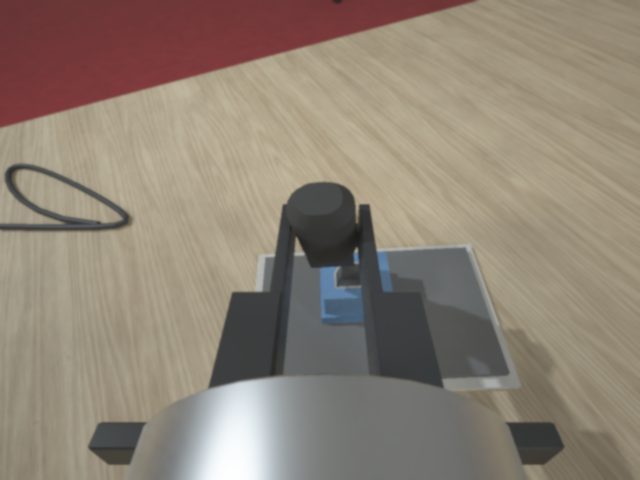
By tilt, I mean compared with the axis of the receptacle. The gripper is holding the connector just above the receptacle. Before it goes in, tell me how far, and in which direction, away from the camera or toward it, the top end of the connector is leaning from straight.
16 degrees, toward the camera
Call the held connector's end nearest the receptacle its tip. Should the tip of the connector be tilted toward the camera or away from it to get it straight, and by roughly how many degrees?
Toward the camera, 16°
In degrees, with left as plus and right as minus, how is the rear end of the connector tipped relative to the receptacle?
+3°
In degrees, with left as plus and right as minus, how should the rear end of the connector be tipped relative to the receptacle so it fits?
-3°
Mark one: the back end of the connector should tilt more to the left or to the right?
right
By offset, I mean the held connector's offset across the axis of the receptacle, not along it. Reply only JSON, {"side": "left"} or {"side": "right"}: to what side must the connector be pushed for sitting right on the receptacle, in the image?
{"side": "right"}
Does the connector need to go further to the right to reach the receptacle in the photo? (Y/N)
Y
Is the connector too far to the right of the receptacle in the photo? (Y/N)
N
